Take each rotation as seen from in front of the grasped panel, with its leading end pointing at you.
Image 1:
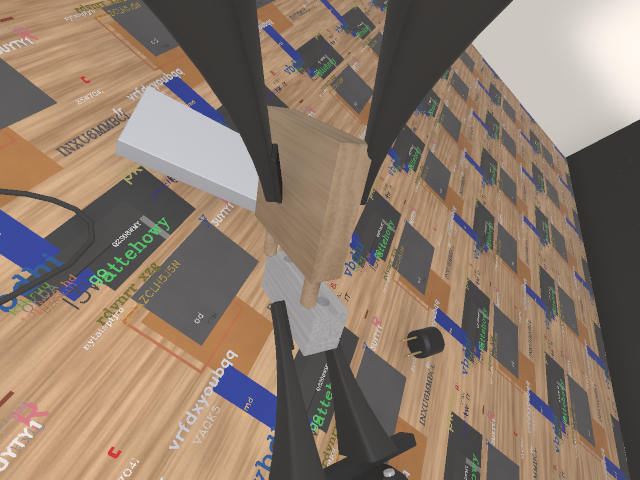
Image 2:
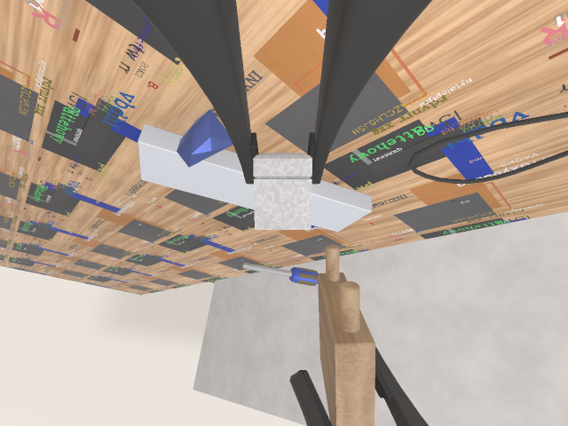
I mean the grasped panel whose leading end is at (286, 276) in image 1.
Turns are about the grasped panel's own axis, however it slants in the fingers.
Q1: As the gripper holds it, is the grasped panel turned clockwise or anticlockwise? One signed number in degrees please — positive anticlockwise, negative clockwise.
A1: -30
